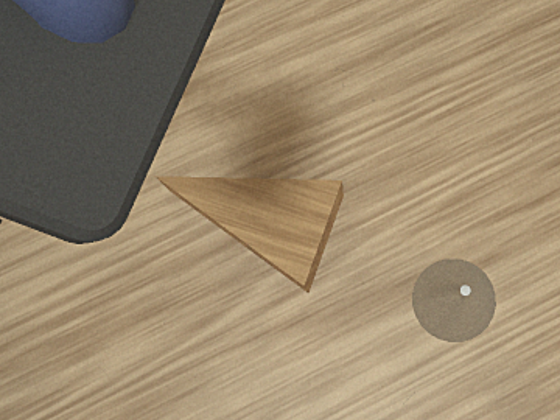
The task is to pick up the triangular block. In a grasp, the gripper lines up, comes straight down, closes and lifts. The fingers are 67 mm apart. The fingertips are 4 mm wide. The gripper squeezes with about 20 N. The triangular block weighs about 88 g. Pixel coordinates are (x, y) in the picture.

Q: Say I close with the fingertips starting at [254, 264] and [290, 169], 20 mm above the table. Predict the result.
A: It's held firmly, and lifts cleanly.
